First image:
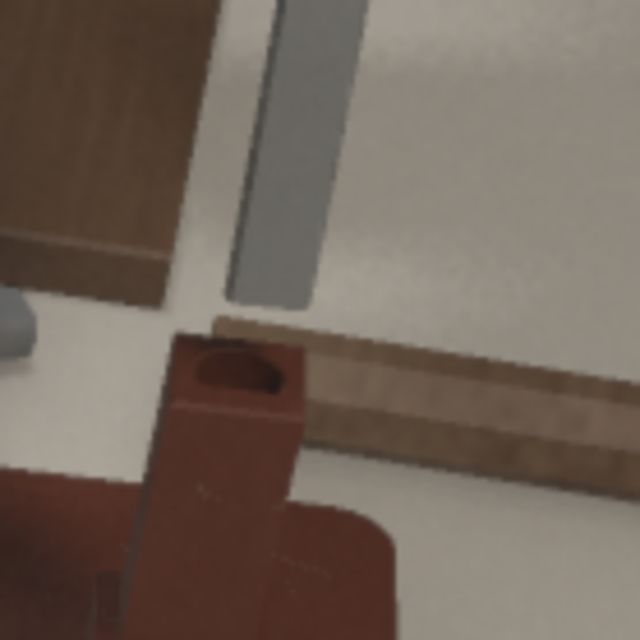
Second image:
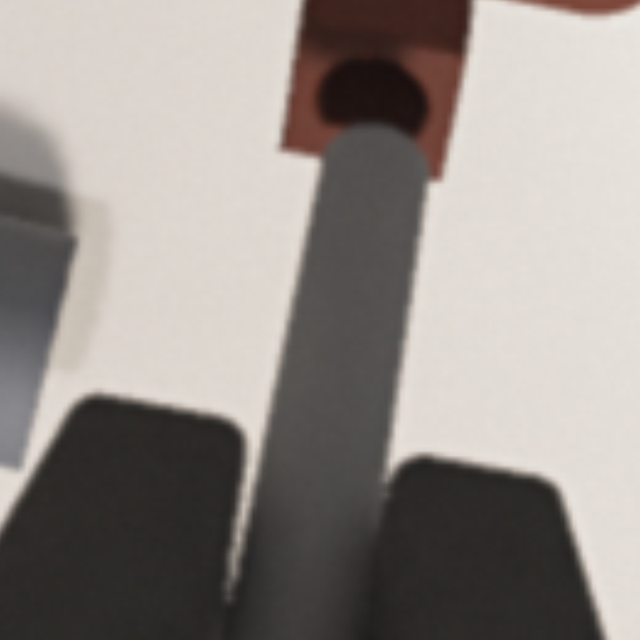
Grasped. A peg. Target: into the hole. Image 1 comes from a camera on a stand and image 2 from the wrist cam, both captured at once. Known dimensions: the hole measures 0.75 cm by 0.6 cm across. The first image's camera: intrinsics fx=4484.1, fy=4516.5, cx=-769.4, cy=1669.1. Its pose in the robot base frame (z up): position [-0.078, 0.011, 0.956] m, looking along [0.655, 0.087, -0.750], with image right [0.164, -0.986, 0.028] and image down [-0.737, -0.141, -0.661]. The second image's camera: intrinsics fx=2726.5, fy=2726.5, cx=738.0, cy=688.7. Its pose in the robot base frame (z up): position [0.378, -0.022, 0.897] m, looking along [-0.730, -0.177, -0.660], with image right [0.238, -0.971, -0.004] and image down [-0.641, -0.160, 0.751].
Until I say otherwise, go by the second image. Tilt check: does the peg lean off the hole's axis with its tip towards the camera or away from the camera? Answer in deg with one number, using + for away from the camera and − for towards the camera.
9
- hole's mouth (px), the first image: [239, 373]
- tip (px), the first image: [267, 298]
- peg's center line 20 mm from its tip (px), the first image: [312, 55]
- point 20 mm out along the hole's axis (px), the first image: [288, 155]
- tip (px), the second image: [374, 174]
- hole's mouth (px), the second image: [371, 105]
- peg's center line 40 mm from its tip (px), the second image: [310, 538]
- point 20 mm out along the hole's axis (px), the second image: [342, 301]
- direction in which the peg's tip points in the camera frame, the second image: [-0.02, -0.64, 0.77]
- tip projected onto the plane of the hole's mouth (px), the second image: [384, 107]
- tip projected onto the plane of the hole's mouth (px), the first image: [250, 374]
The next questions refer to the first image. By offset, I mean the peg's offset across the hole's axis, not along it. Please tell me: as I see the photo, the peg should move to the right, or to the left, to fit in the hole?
To the left
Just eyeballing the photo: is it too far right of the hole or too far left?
It's too far right.
